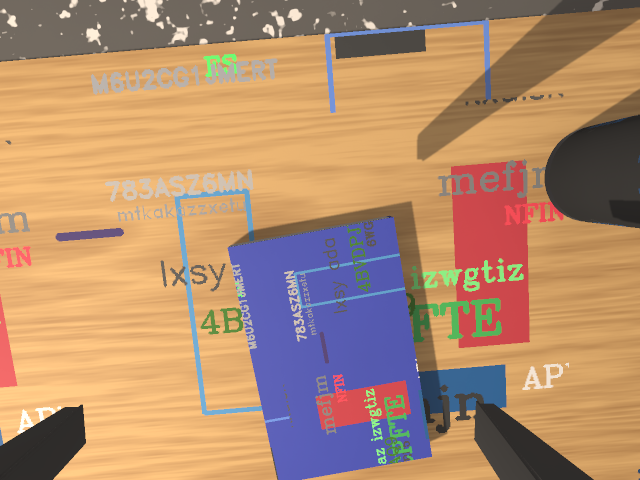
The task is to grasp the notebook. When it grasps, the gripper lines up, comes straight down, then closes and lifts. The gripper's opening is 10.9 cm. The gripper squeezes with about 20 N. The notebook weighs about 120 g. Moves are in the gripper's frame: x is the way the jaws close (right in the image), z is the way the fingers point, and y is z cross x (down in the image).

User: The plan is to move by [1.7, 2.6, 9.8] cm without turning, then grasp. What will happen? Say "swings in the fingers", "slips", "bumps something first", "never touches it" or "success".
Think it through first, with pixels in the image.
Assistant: Open fingertips: [227, 362] and [432, 360]
Their height above the table: 2.3 cm
Way in: clear.
Between the pads: nothing. They close 1.1 cm short of it.
Answer: never touches it

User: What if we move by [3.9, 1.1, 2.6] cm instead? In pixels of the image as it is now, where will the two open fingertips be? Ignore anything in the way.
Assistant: [243, 407] and [555, 405]

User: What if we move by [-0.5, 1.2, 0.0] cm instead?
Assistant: [70, 464] and [455, 460]

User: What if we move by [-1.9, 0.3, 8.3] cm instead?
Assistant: [143, 331] and [368, 330]

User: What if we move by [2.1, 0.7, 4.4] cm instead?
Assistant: [205, 376] and [484, 374]
